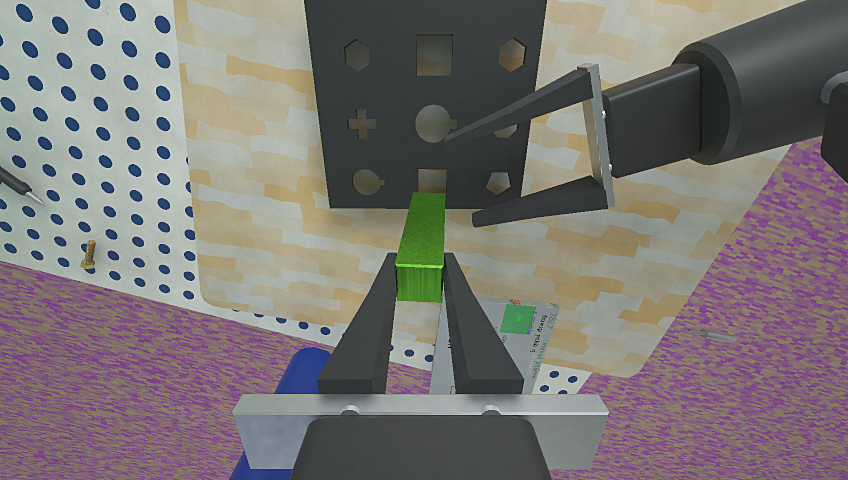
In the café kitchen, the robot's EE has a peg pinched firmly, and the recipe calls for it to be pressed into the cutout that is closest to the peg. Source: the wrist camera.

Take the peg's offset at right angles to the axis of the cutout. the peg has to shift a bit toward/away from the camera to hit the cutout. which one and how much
toward, 8.6 mm
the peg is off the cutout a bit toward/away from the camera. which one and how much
away, 8.6 mm
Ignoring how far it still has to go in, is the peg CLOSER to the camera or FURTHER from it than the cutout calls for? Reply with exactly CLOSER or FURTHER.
FURTHER
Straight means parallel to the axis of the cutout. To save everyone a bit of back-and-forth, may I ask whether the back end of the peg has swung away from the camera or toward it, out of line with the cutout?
Away
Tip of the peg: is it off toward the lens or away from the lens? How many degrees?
Toward the lens, 6°
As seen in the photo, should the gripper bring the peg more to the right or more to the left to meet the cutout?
It should bring it more to the right.
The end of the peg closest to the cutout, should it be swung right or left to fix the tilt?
It should be swung left.
